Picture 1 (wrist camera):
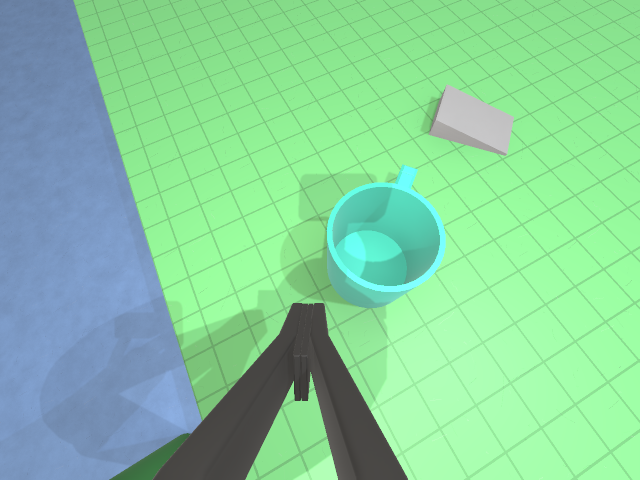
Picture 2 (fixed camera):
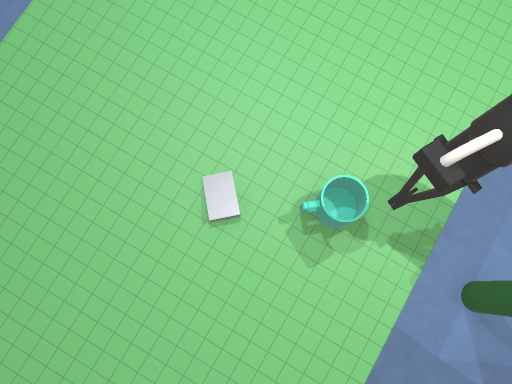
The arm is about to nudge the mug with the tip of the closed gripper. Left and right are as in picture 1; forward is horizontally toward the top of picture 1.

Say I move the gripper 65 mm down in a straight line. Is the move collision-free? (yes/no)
yes
